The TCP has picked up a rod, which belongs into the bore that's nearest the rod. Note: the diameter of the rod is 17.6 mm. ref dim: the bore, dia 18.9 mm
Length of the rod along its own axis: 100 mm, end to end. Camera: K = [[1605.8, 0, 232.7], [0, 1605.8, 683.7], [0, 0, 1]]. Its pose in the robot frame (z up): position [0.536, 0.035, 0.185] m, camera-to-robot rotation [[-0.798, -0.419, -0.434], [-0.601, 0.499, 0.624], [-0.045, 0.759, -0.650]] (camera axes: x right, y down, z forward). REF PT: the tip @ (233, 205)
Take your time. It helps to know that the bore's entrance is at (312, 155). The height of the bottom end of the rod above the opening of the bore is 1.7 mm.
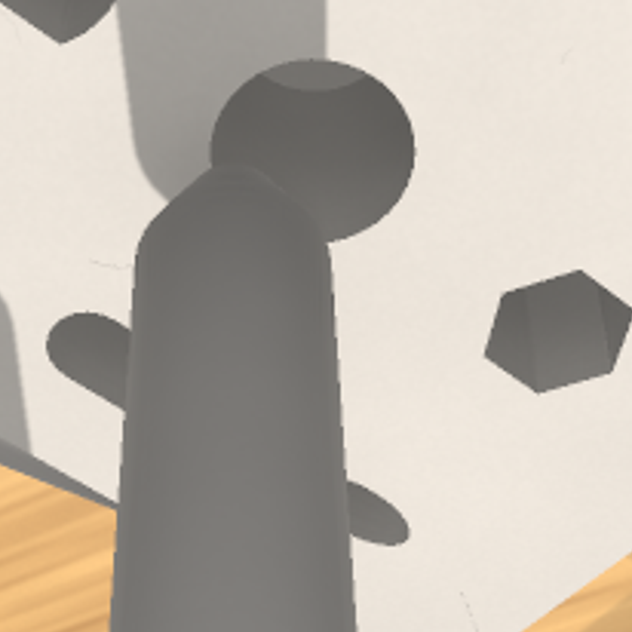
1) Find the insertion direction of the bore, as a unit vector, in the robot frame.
[0.00, 0.00, -1.00]
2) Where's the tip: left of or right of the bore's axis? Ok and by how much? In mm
Left, 7 mm
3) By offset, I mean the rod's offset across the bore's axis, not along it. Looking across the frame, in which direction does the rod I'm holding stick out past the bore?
To the left.
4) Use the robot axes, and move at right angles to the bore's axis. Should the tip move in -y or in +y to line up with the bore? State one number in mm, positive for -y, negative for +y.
+8
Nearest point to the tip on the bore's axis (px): (312, 166)
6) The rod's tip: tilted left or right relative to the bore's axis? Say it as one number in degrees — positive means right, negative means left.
-2.6
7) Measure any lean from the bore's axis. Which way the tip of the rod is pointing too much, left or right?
It points too much to the left.
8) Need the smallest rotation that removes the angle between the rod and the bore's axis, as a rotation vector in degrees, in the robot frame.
[-2, 2, 0]
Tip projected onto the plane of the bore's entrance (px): (233, 195)
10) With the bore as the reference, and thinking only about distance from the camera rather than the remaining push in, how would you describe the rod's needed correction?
Closer to the camera
